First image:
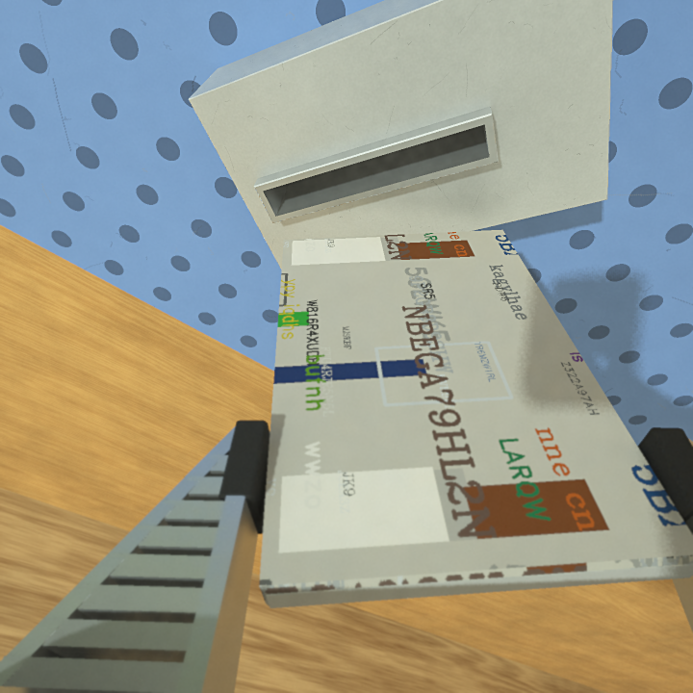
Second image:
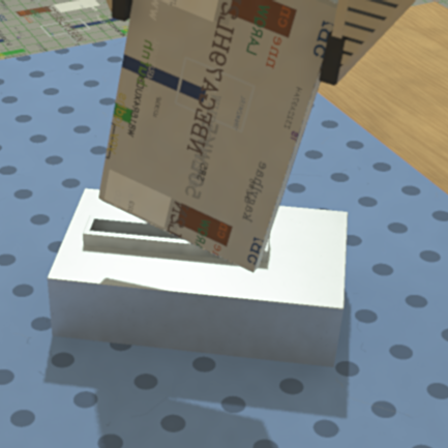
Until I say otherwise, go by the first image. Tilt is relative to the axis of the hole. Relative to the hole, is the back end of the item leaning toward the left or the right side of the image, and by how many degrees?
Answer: Toward the right side, 10 degrees
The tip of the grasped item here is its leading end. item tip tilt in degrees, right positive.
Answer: -10
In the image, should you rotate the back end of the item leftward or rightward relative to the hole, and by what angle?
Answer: Leftward, 10°
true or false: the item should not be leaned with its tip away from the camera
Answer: true
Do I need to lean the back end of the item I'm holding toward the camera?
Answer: No.
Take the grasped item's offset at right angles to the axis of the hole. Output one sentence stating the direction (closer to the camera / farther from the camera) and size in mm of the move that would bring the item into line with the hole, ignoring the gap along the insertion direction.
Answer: Move it 17 mm closer to the camera.
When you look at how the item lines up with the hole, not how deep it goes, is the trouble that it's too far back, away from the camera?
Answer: Yes
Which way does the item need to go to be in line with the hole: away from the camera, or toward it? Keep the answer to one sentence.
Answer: It needs to go toward the camera.
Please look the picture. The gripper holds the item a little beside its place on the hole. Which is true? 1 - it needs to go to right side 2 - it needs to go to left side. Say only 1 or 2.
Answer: 2
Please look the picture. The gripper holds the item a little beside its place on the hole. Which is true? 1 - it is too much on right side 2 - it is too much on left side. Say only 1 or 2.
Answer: 1
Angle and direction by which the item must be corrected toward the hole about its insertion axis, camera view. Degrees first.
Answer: 19° counterclockwise
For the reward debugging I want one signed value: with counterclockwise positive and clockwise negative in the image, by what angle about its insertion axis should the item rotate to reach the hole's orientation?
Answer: 19°
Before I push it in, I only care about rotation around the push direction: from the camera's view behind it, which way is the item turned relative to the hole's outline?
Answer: Clockwise
